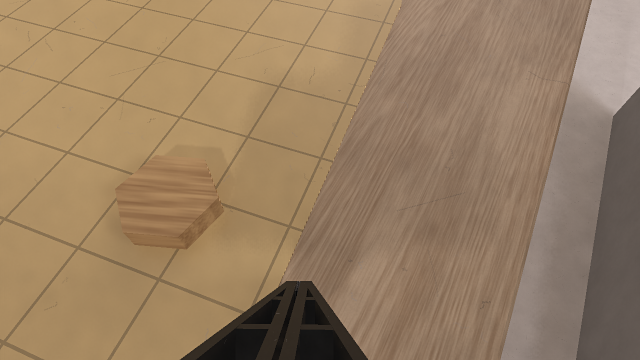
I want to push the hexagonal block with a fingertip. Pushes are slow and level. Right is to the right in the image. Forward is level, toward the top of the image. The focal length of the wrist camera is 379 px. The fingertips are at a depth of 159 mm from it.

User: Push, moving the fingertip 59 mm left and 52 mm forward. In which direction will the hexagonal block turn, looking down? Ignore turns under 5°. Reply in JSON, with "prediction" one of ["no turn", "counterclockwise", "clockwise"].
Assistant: {"prediction": "counterclockwise"}

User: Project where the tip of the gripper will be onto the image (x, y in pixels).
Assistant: (183, 195)
